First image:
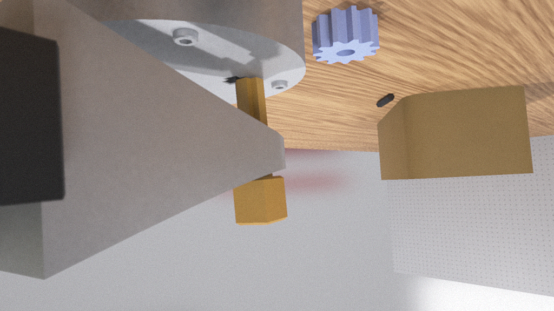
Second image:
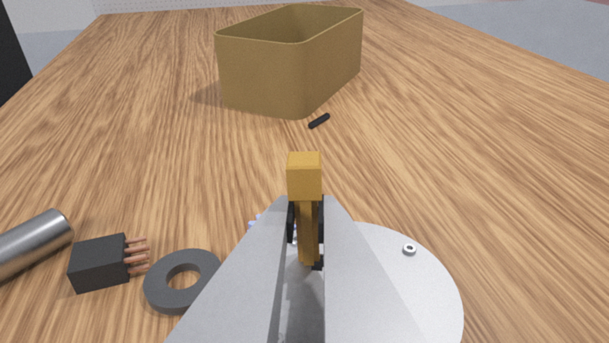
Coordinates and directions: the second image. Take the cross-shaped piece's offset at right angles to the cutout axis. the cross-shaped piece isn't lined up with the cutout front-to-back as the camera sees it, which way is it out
back, away from the camera
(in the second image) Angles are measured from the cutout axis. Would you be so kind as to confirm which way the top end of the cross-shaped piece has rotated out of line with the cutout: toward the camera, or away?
Away
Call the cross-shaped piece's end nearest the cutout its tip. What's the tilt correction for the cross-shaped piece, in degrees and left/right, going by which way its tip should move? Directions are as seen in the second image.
2° left
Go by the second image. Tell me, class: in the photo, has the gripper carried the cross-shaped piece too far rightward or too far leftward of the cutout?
It has carried it too far leftward.
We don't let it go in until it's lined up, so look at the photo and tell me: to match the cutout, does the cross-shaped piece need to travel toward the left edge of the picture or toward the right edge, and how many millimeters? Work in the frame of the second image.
Toward the right edge, 4.0 mm
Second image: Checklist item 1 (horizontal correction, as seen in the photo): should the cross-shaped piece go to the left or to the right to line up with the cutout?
Right
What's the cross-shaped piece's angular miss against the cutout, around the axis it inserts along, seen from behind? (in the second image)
5 degrees counterclockwise
